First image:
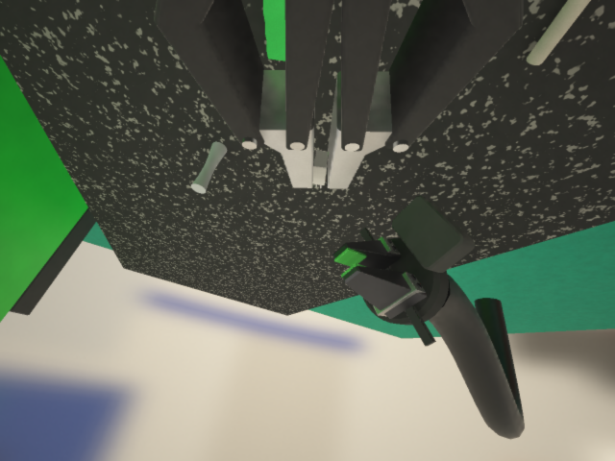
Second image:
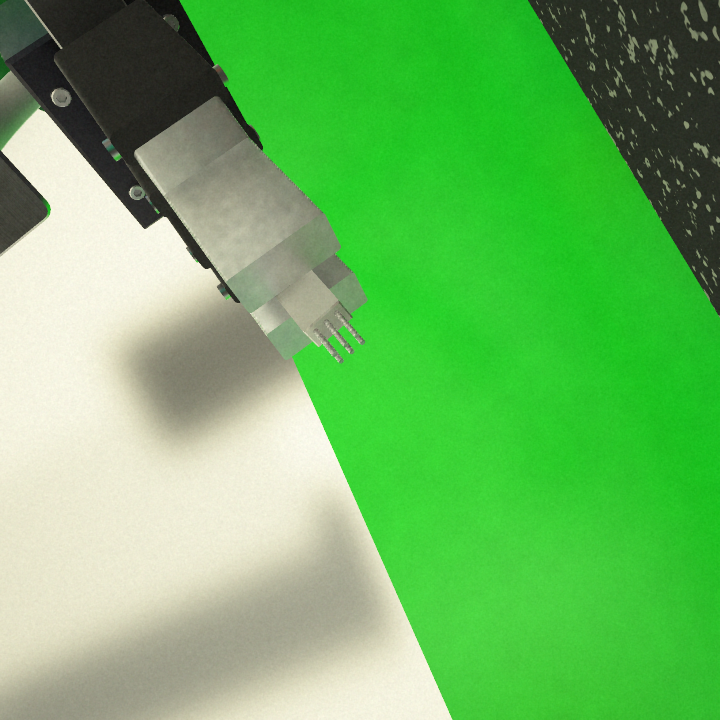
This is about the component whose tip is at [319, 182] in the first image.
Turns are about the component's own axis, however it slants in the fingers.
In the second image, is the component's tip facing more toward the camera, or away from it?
toward
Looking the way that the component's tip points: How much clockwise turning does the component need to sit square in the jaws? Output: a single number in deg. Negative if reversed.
-7
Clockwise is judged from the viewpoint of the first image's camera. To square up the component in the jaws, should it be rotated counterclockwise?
yes
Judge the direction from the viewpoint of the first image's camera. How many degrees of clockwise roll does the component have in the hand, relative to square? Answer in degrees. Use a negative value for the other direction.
+7
